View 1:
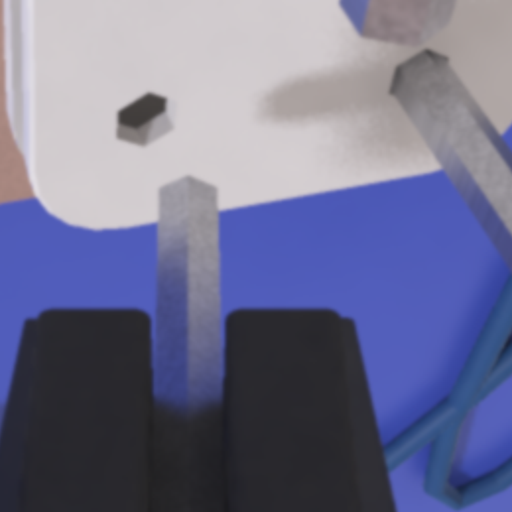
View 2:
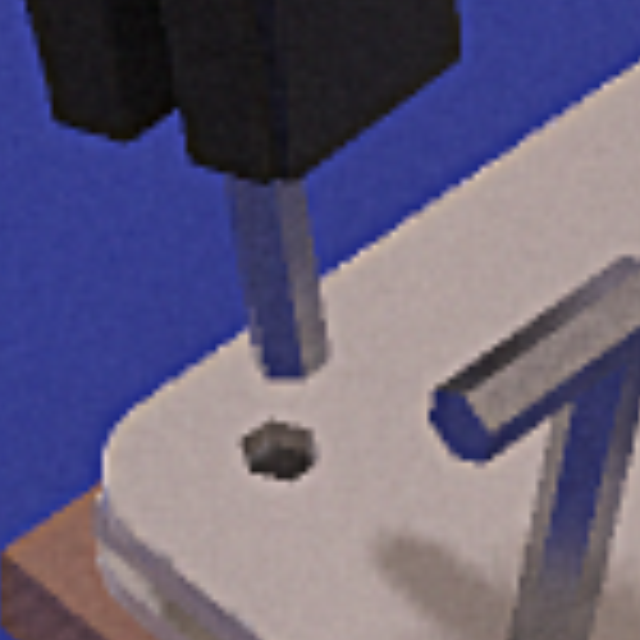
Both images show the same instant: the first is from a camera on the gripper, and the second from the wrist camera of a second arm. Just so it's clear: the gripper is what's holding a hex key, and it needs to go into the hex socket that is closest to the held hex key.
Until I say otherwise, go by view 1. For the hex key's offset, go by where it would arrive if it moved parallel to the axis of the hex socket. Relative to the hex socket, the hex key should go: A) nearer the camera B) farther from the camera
A
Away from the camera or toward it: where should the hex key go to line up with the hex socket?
Toward it
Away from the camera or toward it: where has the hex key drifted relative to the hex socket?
Away from it
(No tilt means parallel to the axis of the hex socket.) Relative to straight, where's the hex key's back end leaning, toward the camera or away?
It's leaning toward the camera.
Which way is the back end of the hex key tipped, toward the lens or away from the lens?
Toward the lens
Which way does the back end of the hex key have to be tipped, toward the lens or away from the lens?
Away from the lens
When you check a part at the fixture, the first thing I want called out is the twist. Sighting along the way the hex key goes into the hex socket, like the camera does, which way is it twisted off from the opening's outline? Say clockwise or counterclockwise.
counterclockwise
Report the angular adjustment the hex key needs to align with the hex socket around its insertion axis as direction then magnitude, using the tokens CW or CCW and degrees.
CW 5
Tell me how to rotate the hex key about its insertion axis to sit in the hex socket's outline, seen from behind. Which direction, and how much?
Clockwise, 5 degrees
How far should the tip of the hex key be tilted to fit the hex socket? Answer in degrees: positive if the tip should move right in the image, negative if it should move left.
-17°
